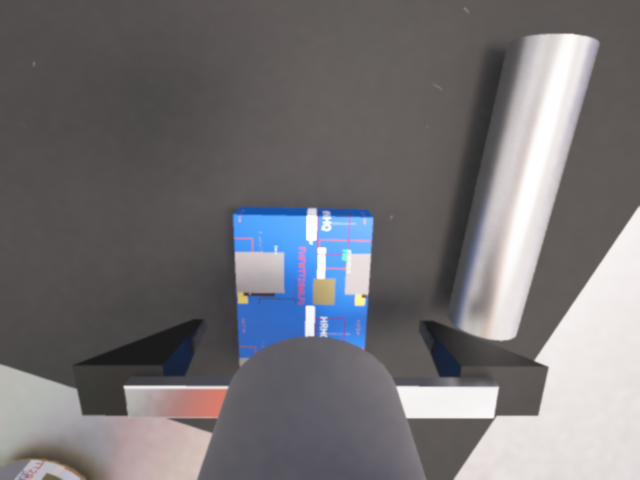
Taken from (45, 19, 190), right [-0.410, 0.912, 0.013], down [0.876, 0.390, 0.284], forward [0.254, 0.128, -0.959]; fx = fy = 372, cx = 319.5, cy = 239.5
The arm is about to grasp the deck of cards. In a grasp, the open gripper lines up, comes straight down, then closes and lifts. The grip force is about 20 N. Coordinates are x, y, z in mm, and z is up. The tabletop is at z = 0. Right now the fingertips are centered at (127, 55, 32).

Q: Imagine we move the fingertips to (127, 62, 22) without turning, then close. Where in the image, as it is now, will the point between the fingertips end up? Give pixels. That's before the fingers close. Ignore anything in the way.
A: (326, 320)

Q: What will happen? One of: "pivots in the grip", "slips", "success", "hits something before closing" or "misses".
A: misses

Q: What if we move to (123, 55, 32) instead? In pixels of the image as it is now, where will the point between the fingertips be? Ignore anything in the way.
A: (316, 318)

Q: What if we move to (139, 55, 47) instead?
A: (301, 364)

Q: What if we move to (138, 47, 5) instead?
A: (292, 312)

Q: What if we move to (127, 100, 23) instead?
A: (393, 348)

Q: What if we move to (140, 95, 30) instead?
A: (375, 372)

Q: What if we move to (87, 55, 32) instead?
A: (349, 251)
